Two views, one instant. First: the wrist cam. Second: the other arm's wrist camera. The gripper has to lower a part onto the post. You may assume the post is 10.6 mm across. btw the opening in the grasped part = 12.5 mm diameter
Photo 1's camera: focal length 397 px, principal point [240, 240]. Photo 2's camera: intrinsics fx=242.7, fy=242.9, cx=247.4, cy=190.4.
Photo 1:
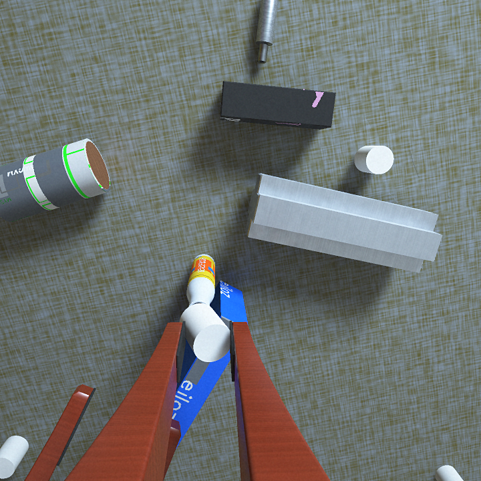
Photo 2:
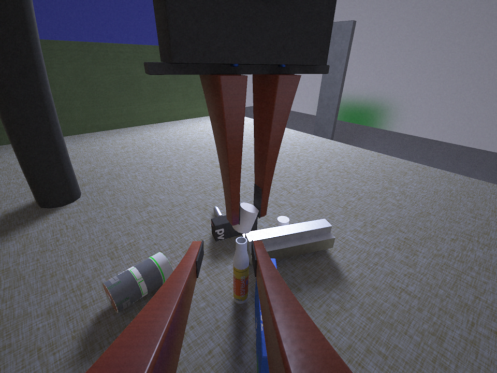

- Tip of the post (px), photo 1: [198, 310]
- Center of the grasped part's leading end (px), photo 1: [197, 320]
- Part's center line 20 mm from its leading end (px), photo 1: [211, 341]
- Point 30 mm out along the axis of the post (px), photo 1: [195, 338]
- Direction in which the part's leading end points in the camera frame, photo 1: [-0.40, -0.26, 0.88]
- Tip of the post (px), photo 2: [241, 240]
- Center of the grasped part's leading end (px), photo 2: [241, 228]
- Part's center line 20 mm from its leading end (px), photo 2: [248, 209]
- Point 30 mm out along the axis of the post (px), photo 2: [241, 213]
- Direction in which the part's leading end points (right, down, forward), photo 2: [-0.35, 0.88, 0.34]
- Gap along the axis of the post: 13.4 mm
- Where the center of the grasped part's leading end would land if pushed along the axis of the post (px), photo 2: [241, 239]
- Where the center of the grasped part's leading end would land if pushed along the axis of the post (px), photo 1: [198, 309]

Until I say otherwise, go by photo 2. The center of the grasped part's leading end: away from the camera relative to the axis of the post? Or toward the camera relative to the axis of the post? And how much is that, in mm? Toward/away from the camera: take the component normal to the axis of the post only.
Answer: Away, 0.7 mm

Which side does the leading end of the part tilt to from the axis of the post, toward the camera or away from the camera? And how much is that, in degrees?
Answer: Toward, 7°

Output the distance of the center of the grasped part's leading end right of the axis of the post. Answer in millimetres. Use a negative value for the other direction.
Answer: -0.4

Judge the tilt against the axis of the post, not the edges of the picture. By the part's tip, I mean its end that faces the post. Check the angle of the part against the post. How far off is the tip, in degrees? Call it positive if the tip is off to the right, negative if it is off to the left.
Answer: -19°

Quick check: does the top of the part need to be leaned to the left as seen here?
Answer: Yes.
